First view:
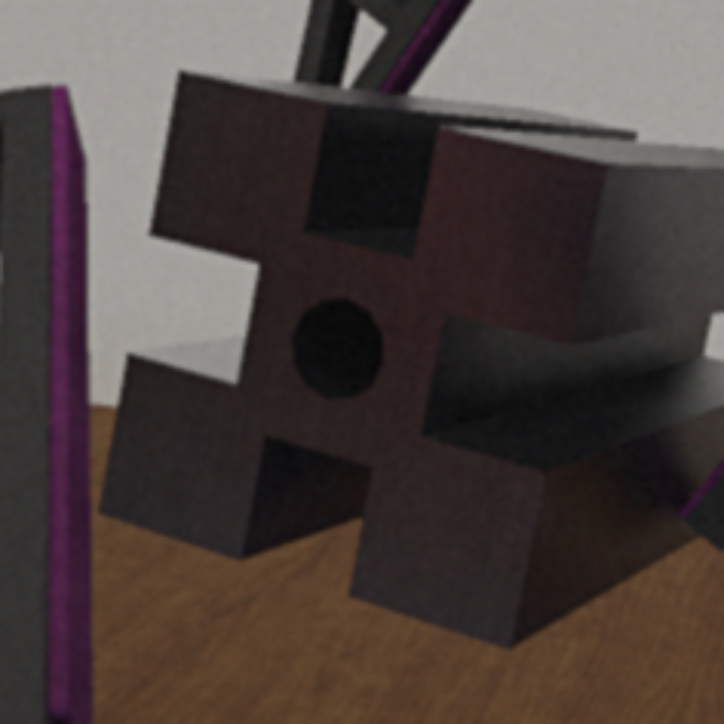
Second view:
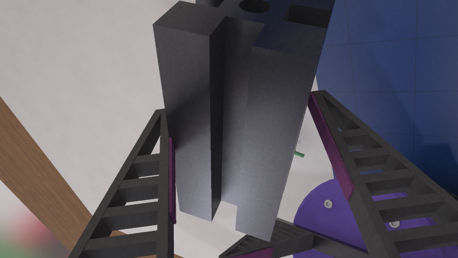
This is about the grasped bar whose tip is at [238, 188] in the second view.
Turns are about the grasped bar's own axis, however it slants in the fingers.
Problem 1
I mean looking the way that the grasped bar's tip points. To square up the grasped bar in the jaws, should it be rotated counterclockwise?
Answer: Yes
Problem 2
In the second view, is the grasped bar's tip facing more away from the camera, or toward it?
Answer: Away
